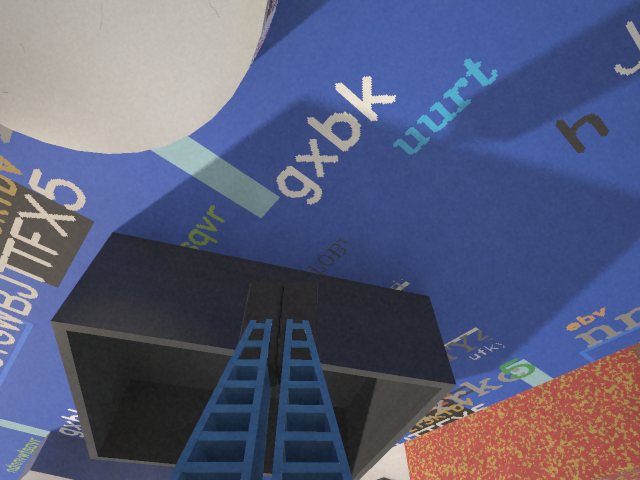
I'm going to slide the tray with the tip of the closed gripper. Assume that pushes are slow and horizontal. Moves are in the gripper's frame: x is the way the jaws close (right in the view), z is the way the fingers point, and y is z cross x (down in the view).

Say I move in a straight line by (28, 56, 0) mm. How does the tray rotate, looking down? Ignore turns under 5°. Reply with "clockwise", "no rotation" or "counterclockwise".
clockwise

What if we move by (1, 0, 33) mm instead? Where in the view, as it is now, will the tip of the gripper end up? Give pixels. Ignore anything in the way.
(291, 233)

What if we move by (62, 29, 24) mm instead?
(433, 299)

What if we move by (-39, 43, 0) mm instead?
(194, 364)

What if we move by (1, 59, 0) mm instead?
(292, 385)
